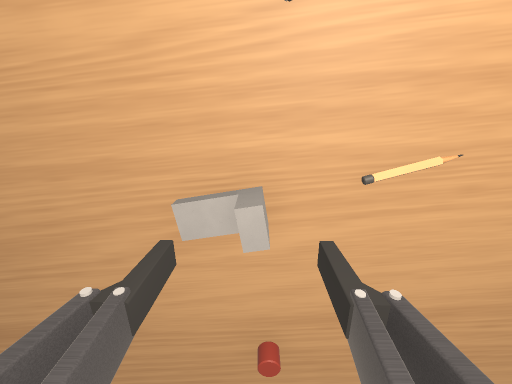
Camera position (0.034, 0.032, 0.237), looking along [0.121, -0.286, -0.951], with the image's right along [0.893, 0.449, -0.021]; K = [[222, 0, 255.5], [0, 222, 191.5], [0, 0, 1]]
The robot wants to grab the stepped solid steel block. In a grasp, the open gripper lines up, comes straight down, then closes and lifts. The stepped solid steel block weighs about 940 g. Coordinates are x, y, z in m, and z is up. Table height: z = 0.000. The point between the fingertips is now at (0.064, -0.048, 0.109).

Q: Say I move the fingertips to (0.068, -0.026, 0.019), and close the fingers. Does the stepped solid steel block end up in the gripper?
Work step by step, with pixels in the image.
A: Open fingertips: (217, 189) and (311, 189)
Their height above the table: 0.019 m
Way in: clear.
The fingers overlap it by 0.039 m from their tips.
Width at the pads: 0.024 m
Once gripped, the pads press on it head-on.
Weight: about 940 g
Center of mass: (232, 216), 0.033 m horizontally from the middle of where it's gripped
The pads can hold that.
Answer: Yes.

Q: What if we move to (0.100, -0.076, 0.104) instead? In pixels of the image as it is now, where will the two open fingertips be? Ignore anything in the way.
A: (208, 297) and (337, 298)

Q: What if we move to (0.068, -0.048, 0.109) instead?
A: (180, 255) and (323, 256)

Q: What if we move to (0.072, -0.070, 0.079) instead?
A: (187, 257) and (303, 257)

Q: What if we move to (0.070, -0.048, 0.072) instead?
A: (197, 230) and (313, 230)

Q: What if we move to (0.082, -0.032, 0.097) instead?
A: (210, 236) and (346, 237)

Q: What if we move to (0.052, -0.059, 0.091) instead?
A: (162, 243) and (290, 244)

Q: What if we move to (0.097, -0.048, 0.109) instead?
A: (219, 271) and (359, 272)

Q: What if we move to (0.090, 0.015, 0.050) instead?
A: (253, 170) and (366, 170)
